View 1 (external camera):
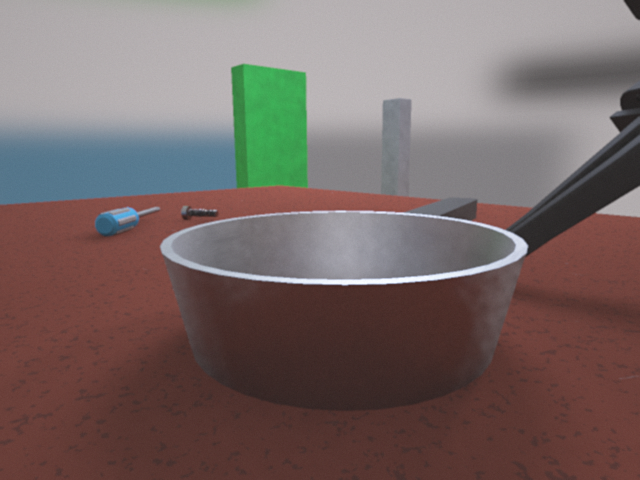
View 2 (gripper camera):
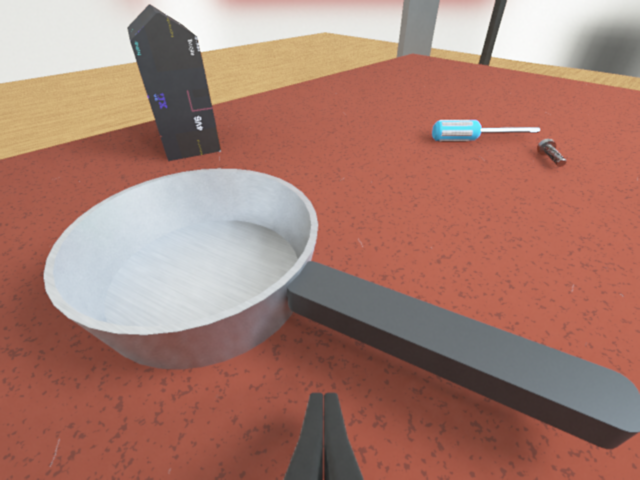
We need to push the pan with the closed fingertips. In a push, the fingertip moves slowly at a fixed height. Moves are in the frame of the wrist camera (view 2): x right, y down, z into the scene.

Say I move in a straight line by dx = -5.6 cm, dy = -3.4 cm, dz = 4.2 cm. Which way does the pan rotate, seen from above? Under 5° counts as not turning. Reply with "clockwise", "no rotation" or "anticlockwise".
clockwise

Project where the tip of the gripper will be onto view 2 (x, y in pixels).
[212, 302]

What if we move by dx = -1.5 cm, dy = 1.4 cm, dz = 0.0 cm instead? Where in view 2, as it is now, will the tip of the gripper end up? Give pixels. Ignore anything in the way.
[285, 449]

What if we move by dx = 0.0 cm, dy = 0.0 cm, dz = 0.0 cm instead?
[323, 412]
